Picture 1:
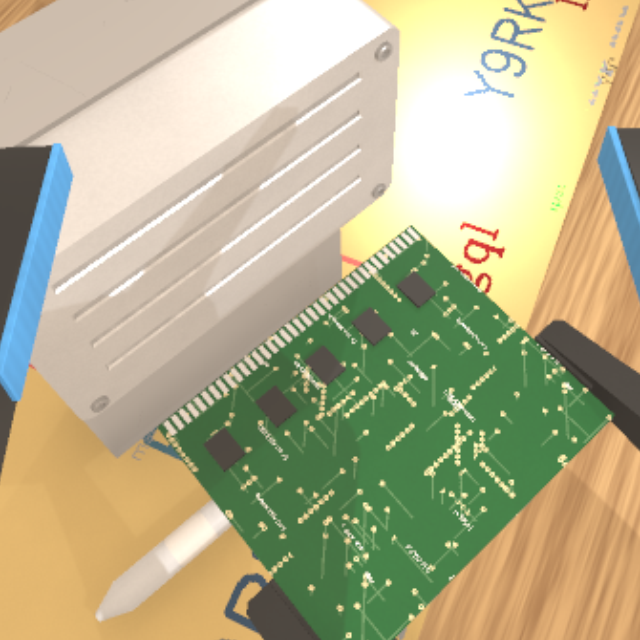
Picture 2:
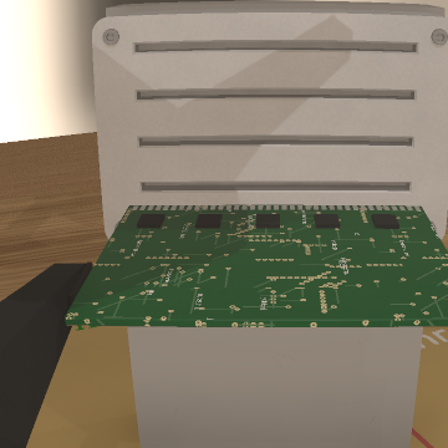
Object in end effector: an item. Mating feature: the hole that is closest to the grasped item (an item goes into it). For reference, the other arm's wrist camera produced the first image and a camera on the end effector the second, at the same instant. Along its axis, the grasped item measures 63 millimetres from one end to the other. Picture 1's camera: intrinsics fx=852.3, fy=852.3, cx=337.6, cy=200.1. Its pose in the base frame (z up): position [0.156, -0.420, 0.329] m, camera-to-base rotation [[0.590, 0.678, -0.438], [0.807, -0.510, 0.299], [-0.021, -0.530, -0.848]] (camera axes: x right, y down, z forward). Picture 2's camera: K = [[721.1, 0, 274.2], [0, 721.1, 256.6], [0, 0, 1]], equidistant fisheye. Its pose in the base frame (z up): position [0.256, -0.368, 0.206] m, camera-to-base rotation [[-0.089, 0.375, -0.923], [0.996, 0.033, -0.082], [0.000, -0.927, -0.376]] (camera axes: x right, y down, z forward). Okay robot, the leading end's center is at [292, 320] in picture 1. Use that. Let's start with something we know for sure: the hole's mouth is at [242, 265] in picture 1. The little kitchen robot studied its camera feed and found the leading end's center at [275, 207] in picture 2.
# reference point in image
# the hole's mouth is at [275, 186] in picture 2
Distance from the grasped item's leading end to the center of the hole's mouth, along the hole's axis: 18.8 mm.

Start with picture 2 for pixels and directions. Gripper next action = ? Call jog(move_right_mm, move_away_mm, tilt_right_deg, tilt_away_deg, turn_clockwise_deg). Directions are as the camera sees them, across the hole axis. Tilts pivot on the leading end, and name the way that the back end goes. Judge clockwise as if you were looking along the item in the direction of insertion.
jog(0.1, 0.0, 0, 0, 0)
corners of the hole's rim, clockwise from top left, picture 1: [111, 361], [357, 176], [357, 181], [113, 365]
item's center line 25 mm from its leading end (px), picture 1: [365, 399]
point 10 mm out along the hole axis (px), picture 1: [268, 294]
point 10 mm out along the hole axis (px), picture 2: [275, 197]
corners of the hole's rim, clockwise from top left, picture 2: [144, 183], [406, 183], [406, 191], [144, 191]
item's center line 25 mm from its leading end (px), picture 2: [274, 243]
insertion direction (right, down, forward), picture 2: [0.00, -0.38, 0.93]
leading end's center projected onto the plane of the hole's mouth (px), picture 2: [275, 186]
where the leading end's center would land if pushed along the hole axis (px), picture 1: [242, 266]
